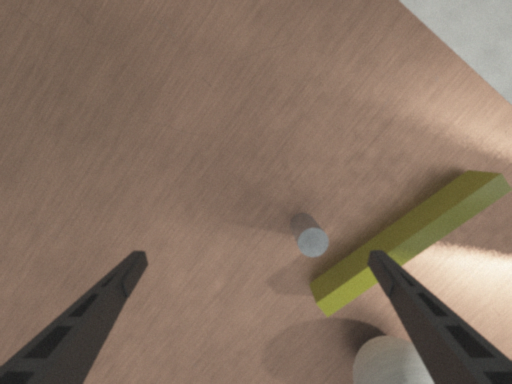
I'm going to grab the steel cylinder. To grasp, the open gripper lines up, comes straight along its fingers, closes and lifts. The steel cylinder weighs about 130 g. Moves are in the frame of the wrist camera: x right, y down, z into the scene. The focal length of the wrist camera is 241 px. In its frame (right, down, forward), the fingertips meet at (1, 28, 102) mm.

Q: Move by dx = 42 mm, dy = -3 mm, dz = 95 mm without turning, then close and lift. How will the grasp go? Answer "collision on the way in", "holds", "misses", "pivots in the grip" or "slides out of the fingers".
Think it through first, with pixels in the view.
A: Open fingertips: (251, 222) and (365, 221)
Their height above the table: 19 mm
Way in: clear.
The fingers overlap it by 25 mm from their tips.
Width at the pads: 21 mm
Once gripped, the pads press on it about 5° from head-on.
Weight: about 130 g
Center of mass: (307, 232)
The pads can hold that.
Answer: holds
